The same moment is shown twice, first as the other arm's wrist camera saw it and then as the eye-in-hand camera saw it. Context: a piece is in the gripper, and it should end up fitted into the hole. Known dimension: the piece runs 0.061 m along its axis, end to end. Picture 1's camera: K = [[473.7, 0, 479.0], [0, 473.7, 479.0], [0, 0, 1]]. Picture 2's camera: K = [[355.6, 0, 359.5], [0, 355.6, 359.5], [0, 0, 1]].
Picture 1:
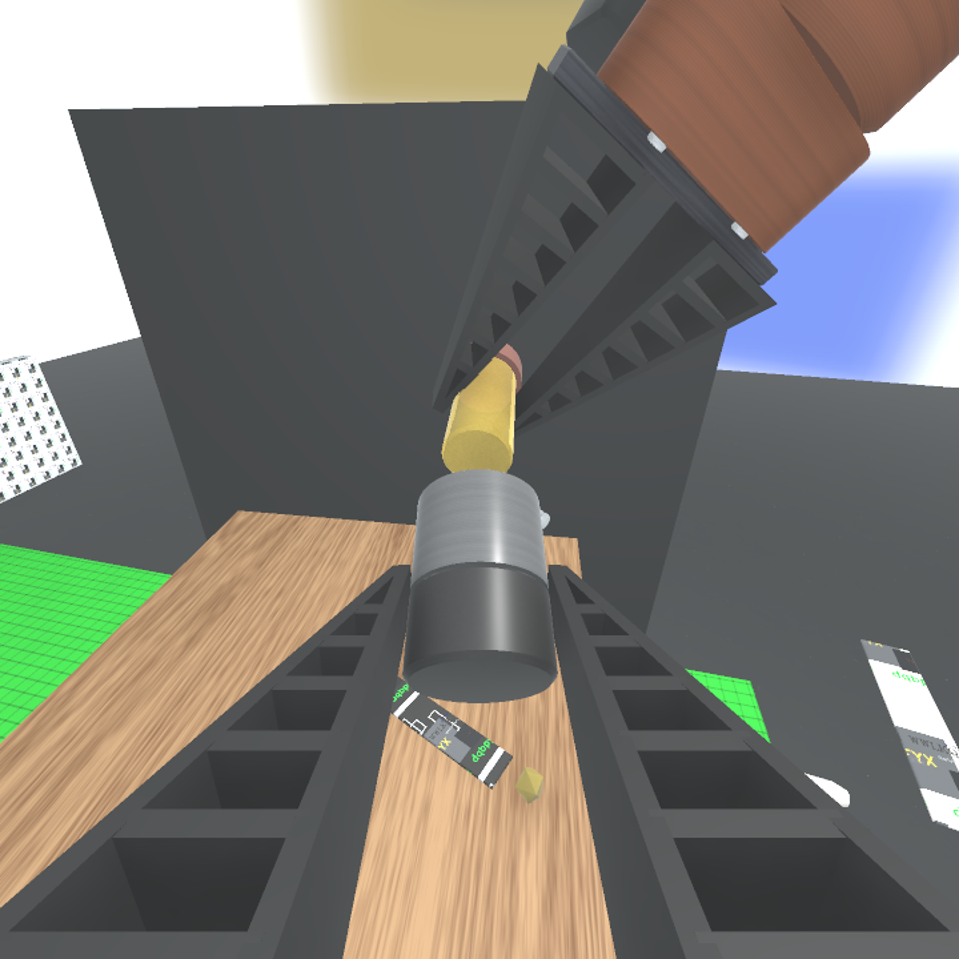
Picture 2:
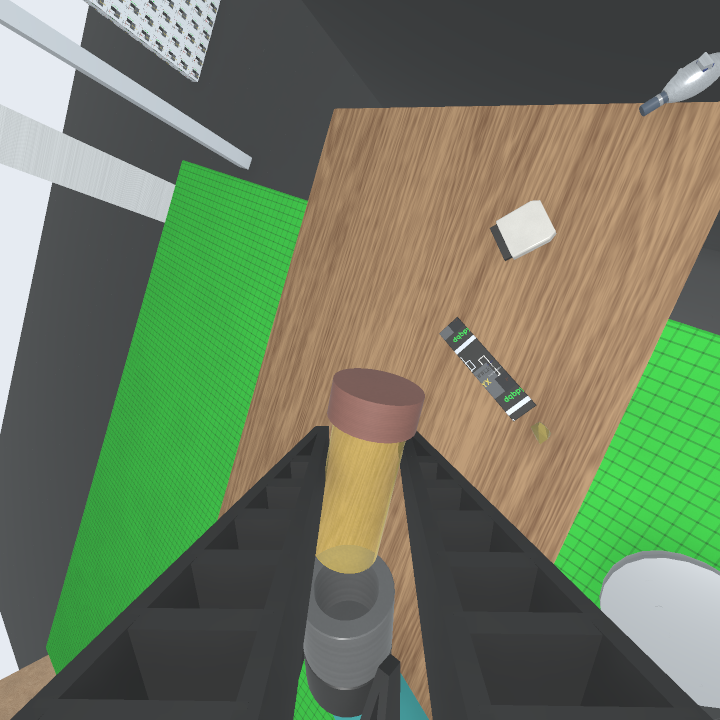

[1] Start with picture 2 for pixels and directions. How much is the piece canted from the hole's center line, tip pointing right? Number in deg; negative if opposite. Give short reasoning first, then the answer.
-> Tip at (344, 546)
50 mm back along its center line: (372, 417)
If it were straight, that would be at (341, 423)
The difference has a component of 31.7 px right
At about 3.37 px/mm, that's 31.7 / 3.37 = 9.4 mm
Its rear end leans asin(9.4 / 50) = 11° that way, so its tip points left
Answer: -11

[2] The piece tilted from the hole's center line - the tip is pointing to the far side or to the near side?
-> near side

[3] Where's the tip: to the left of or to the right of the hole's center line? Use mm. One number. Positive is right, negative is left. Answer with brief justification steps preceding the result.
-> Tip at (344, 546), hole at (346, 585)
Gap along the axis ≈ 19.7 mm
Pushed straight in, it lands at (345, 585)
Its miss has a component of 0.9 px left
Scale that way ≈ 2.74 px/mm
Offset = 0.9 / 2.74 = 0.3 mm
Answer: -0.3
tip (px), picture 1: (476, 457)
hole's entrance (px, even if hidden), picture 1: (478, 507)
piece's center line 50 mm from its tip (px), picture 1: (487, 382)
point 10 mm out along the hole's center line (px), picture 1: (478, 481)
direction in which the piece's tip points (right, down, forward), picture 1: [-0.08, 0.64, -0.77]
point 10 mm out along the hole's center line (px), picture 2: (346, 566)
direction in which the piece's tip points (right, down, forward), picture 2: [-0.18, 0.94, 0.29]
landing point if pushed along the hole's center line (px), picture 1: (477, 507)
